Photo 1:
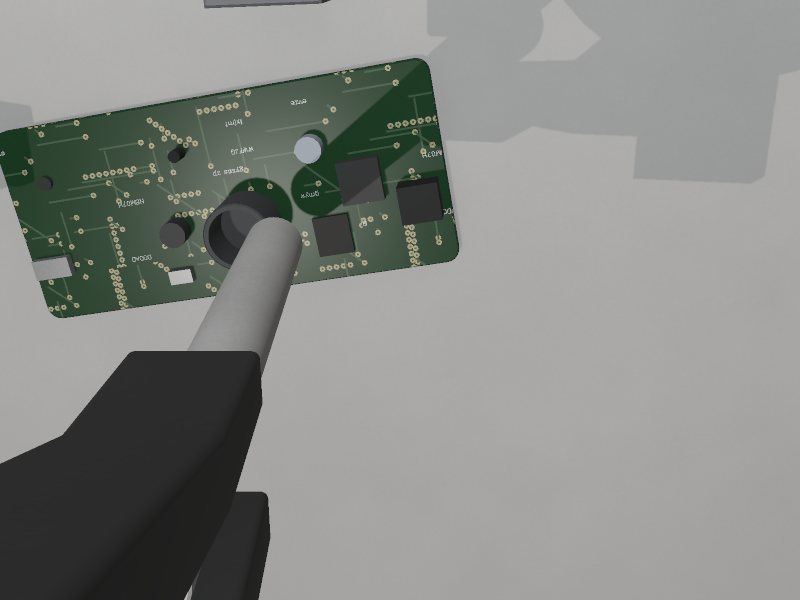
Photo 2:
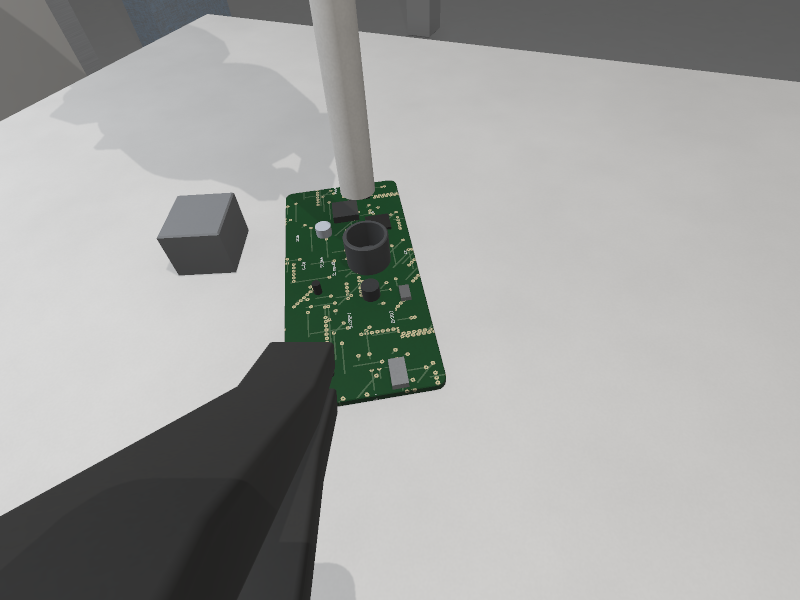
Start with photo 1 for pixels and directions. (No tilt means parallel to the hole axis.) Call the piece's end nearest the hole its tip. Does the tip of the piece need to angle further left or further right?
Further right

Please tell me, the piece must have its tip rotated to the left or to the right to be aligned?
To the right.

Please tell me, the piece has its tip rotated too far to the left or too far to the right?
Too far to the left.

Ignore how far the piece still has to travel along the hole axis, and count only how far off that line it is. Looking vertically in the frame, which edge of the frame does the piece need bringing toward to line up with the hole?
The bottom edge

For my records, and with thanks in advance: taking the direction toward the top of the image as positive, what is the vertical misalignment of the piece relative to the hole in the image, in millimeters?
+2.4 mm

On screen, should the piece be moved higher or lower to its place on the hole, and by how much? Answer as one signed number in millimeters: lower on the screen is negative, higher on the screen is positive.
-2.4 mm

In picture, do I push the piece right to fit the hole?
No

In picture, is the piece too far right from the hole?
Yes
